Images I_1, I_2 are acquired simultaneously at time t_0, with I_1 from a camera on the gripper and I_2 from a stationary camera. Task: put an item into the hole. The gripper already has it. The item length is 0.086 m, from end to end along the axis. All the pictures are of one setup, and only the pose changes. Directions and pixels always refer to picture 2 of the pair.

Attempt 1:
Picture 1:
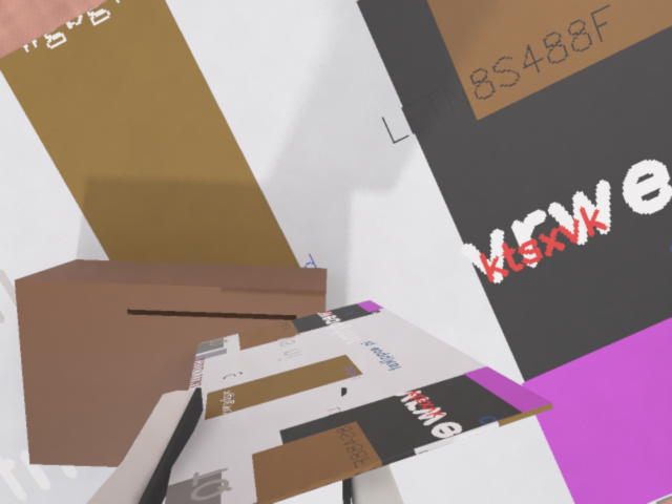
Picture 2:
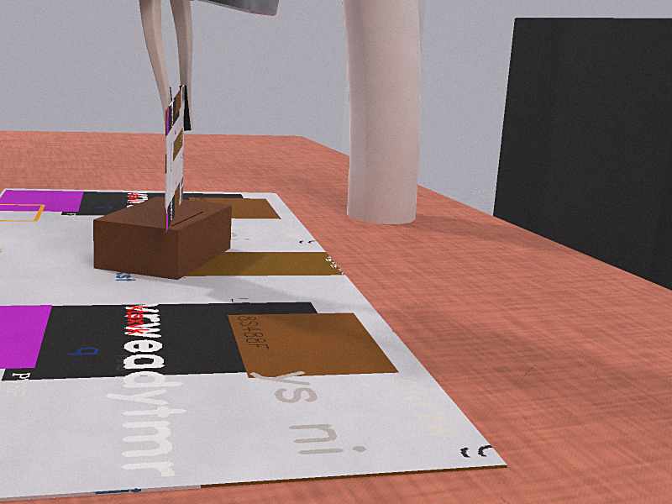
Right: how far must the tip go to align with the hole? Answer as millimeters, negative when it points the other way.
9.6
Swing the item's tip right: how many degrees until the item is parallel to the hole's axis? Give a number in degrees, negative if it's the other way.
0
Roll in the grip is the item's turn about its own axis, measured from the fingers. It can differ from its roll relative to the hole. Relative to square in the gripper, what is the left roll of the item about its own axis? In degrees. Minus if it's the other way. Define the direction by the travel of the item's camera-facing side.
-12

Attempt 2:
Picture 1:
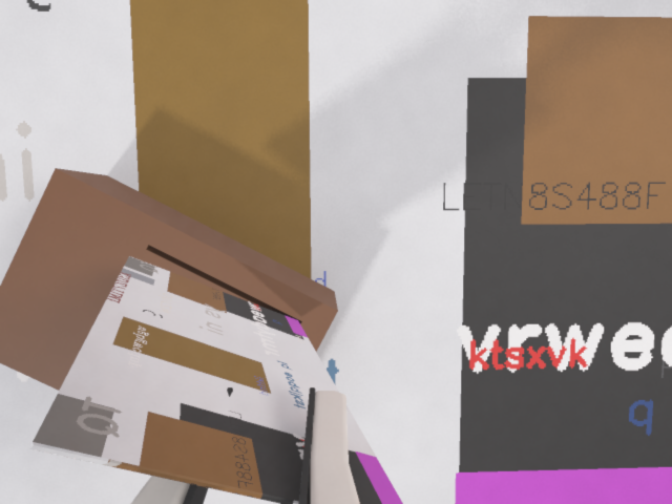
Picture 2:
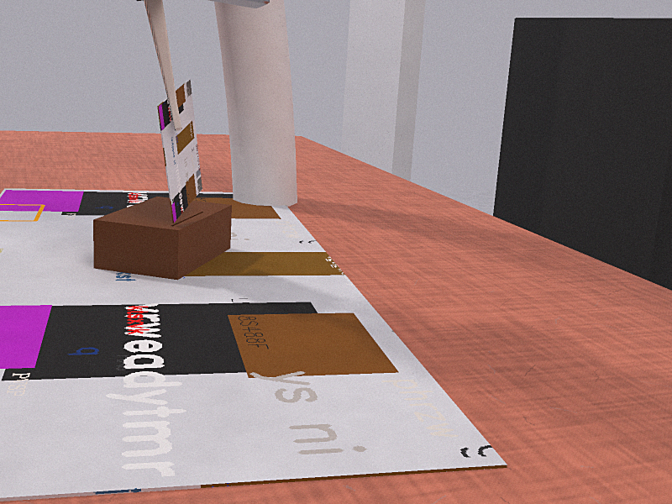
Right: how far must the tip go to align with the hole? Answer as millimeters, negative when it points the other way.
0.0
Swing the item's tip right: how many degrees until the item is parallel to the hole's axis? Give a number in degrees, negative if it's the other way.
-7
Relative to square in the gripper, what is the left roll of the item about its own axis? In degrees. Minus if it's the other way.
28

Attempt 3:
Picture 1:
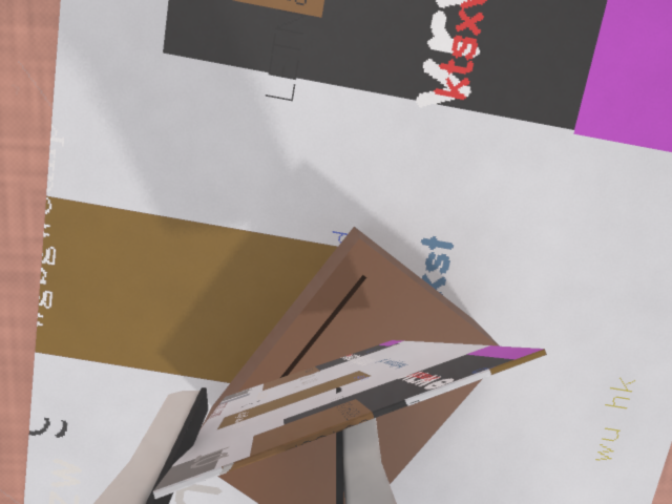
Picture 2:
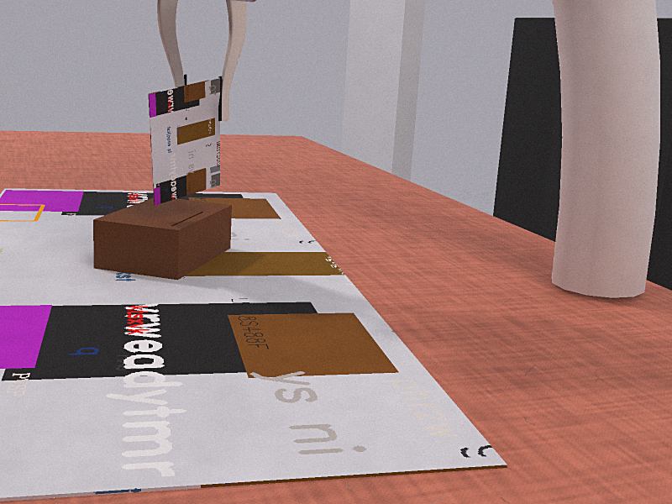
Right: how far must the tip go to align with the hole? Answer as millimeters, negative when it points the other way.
0.4
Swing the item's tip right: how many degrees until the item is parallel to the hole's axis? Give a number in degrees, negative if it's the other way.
-2
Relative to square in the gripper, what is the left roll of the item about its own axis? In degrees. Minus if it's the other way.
-18
